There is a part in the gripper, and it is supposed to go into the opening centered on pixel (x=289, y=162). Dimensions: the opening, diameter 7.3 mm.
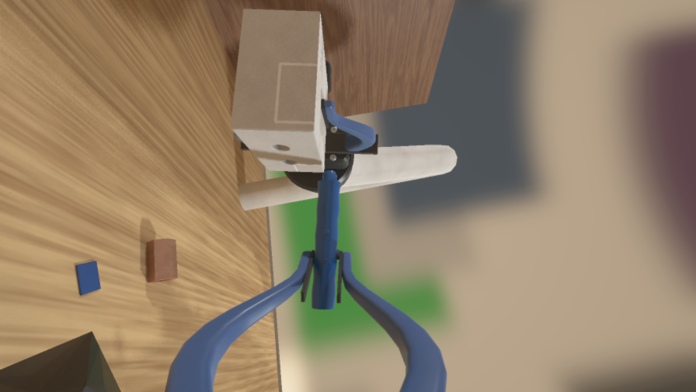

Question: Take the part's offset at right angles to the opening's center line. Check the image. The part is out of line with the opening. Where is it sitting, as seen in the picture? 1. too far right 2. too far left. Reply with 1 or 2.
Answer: 1
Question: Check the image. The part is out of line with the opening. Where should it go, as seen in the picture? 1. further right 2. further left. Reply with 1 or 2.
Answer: 2
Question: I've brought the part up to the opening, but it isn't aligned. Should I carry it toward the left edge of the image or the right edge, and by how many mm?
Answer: The left edge, 20.0 mm
